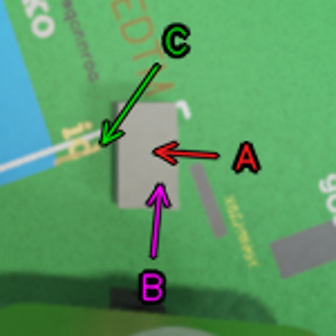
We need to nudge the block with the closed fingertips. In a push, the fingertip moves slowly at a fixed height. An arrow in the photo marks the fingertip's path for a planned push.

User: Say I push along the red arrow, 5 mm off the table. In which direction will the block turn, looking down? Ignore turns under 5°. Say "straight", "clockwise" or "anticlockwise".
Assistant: straight
